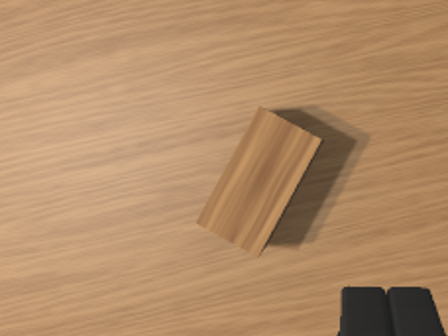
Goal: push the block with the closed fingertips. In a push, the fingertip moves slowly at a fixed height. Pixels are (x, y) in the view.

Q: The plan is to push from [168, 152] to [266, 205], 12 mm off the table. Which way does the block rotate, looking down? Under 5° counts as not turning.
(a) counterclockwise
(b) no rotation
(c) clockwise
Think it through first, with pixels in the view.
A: In the view, it goes mostly right.
The center of mass is at [263, 179].
The push's line passes below the center of mass.
Pushing right, below the center of mass, turns it counterclockwise.
Answer: a
